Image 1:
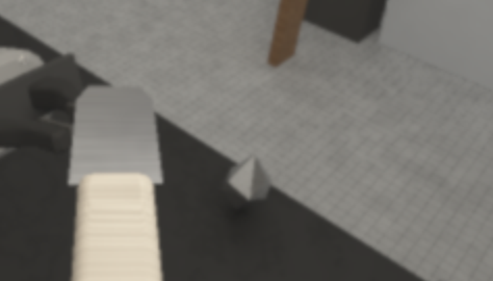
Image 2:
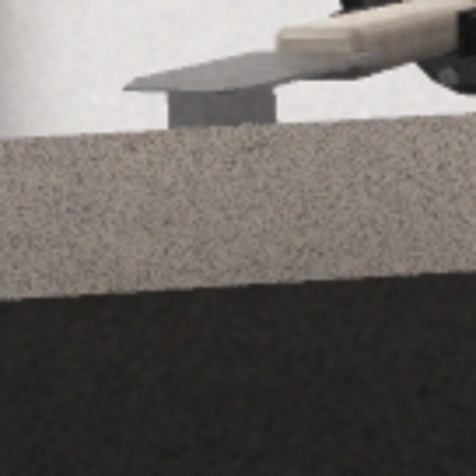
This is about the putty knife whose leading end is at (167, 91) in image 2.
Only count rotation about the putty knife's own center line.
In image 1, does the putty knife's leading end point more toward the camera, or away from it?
away
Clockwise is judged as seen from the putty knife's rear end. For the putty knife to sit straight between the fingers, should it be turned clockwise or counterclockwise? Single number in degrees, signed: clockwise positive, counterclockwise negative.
0
